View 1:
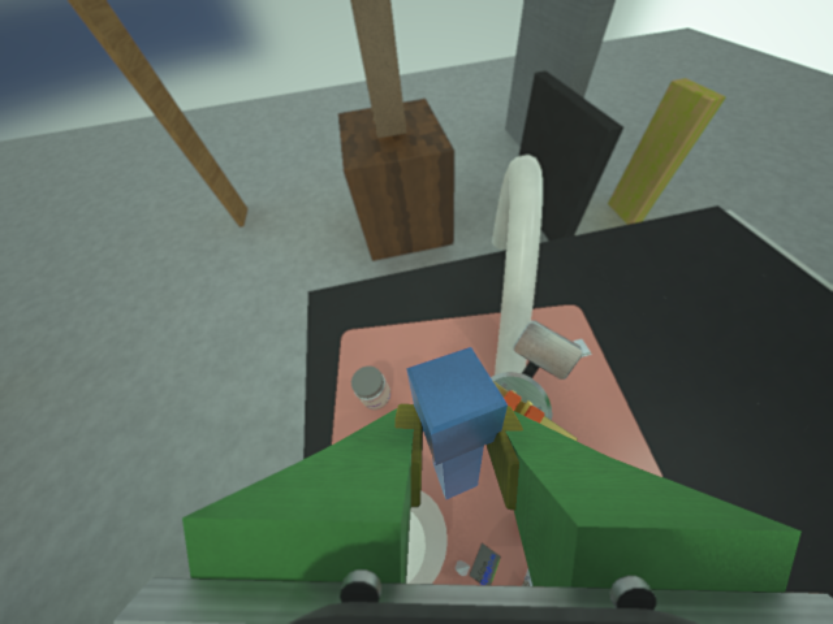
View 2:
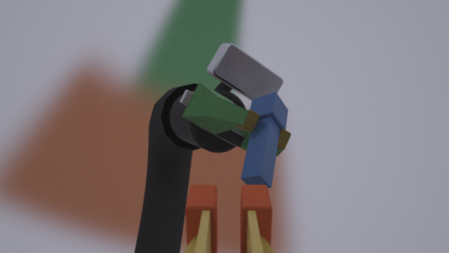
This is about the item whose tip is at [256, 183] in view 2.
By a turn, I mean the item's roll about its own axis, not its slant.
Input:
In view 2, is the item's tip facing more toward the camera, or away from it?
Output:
Toward

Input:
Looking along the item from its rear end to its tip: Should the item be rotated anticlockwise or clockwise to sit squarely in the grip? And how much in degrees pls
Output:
Clockwise, 21 degrees

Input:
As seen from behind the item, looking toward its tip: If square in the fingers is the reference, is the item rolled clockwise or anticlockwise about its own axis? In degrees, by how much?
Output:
Anticlockwise, 21 degrees

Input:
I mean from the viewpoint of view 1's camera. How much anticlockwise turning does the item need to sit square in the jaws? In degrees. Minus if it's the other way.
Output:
-21
